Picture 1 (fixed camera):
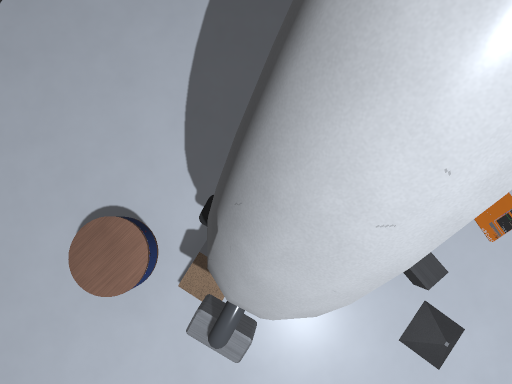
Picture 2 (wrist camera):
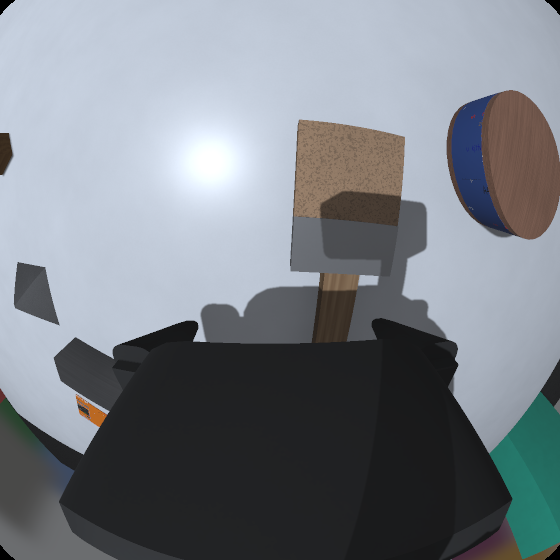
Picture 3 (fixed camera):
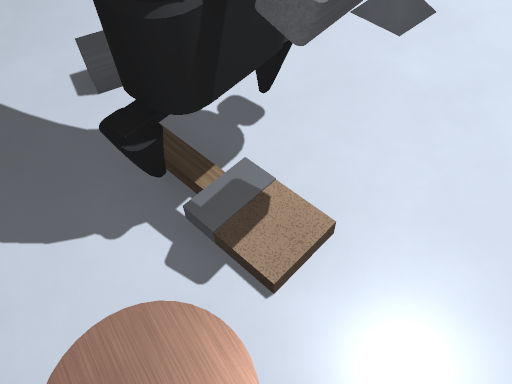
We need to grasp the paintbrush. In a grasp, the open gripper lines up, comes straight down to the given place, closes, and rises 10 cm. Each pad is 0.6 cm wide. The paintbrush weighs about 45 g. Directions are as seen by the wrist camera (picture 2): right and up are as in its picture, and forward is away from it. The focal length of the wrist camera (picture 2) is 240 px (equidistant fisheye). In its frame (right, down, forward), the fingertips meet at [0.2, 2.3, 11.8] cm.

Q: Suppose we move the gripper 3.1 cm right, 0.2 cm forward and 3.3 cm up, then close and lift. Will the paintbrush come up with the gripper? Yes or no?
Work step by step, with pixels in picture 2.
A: Open fingertips: [256, 262] and [418, 261]
Their height above the table: 0.5 cm
Way in: clear.
The fingers overlap it by 0.8 cm from their tips.
Width at the pads: 5.0 cm
Once gripped, the pads press on it head-on.
Weight: about 45 g
Center of mass: [341, 260], 0.2 cm horizontally from the middle of where it's gripped
The pads can hold that.
Answer: Yes

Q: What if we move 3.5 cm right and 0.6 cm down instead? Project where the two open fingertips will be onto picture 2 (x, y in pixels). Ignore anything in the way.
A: [265, 338] and [425, 330]

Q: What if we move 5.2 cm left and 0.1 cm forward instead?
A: [121, 319] and [271, 325]
